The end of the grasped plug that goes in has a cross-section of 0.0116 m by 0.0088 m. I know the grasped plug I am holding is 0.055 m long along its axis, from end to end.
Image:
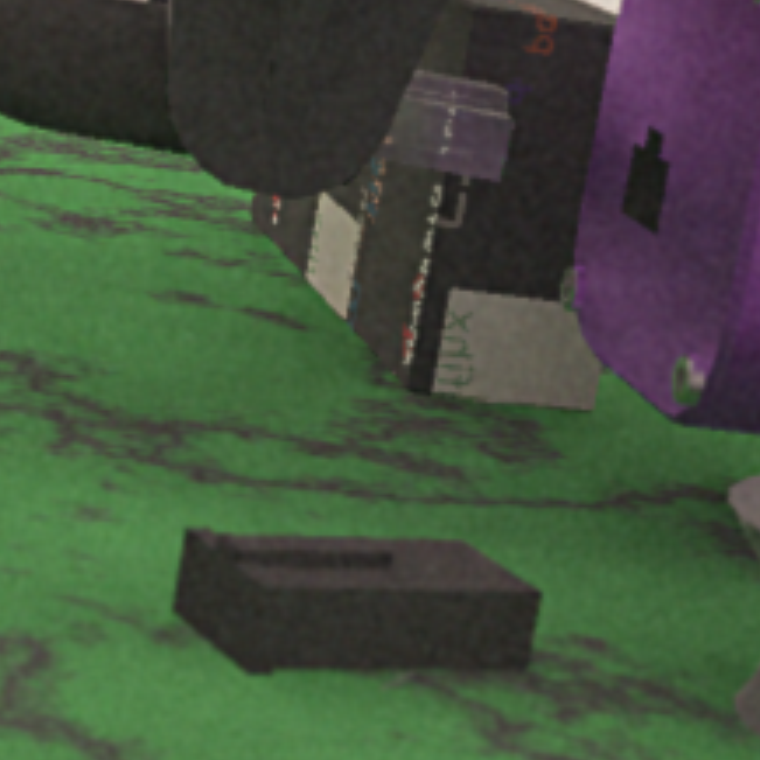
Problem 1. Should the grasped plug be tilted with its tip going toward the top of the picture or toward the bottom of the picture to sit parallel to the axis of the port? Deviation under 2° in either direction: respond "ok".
Up
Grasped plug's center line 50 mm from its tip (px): (27, 51)
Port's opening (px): (645, 188)
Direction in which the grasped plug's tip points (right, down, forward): [0.96, 0.16, 0.25]
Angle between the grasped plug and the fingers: 90.8°

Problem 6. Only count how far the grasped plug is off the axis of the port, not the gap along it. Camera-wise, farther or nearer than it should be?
Farther
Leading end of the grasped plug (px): (493, 140)
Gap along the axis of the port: 7 mm

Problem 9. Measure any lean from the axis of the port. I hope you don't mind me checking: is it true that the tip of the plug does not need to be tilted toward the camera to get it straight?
No

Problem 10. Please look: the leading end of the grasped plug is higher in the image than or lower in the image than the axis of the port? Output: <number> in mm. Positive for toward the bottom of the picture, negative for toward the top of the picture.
-3

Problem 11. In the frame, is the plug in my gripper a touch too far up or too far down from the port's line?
up
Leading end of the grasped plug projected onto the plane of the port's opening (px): (560, 149)
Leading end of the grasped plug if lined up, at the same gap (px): (571, 177)
